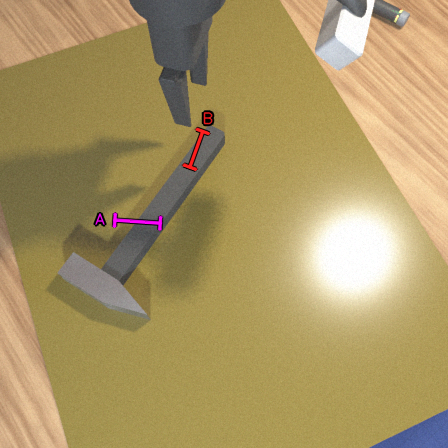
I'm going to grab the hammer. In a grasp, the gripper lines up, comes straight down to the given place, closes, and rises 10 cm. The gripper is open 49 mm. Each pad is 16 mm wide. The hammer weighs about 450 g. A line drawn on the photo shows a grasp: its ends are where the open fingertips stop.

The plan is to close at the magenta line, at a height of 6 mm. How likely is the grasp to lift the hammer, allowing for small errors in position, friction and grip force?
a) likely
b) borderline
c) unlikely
c
